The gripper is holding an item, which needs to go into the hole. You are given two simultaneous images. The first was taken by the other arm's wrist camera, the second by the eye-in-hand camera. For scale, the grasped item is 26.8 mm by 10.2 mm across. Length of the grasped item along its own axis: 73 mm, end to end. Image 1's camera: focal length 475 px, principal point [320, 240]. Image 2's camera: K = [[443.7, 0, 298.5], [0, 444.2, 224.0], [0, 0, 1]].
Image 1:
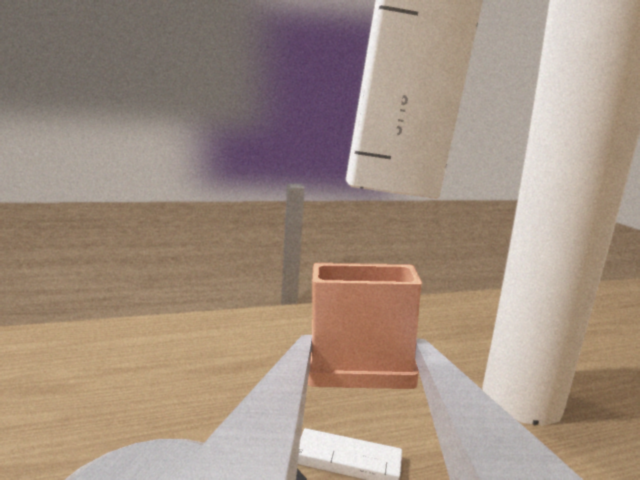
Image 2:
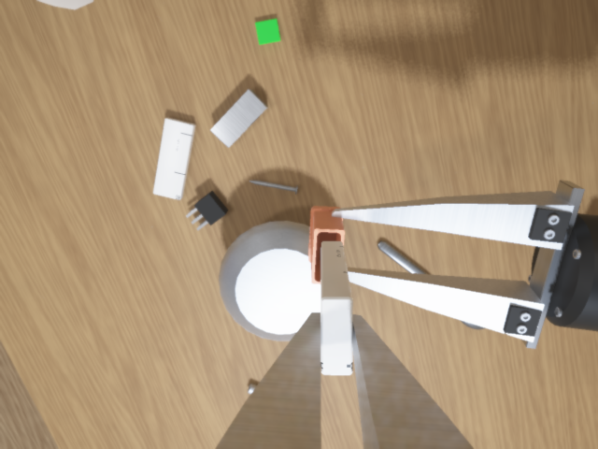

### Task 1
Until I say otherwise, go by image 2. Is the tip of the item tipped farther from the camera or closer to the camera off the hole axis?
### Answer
Farther

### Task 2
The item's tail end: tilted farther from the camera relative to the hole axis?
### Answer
No

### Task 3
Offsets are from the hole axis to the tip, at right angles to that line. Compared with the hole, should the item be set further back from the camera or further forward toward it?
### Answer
Further back

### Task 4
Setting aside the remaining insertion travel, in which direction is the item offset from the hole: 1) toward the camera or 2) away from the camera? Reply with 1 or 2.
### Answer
1

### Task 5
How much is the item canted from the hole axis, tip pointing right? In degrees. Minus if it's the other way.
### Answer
1

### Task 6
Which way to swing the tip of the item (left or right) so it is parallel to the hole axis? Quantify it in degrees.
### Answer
1° left

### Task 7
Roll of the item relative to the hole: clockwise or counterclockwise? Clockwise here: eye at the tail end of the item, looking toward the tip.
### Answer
Counterclockwise

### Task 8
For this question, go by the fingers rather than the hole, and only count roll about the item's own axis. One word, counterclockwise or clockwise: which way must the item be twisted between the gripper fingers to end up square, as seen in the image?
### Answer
clockwise
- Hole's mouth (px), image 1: [365, 273]
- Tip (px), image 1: [391, 190]
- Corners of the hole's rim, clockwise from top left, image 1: [318, 265], [408, 266], [415, 282], [317, 280]
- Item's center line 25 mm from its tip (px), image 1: [408, 103]
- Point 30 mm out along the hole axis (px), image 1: [369, 178]
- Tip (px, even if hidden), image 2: [332, 268]
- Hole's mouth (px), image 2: [327, 257]
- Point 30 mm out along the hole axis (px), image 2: [330, 283]
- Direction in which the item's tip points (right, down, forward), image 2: [0.05, -0.21, 0.98]
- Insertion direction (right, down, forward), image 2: [0.02, -0.34, 0.94]
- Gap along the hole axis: 27 mm
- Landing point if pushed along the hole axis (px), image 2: [329, 246]
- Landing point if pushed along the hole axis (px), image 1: [386, 274]
